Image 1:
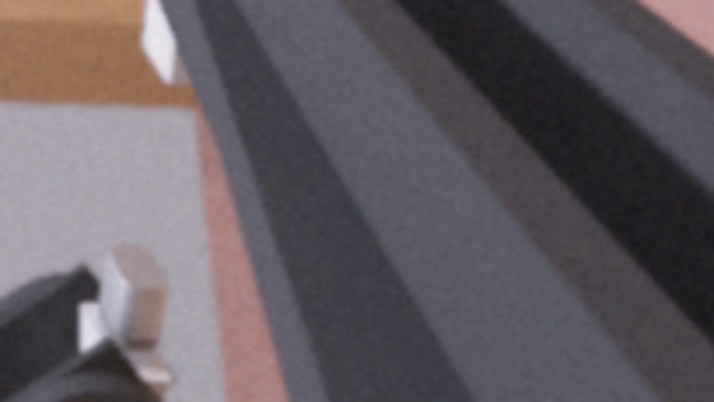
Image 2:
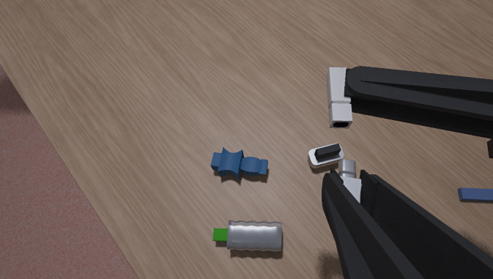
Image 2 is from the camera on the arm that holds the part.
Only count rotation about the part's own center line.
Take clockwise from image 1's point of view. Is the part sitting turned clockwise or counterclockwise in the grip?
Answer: Counterclockwise
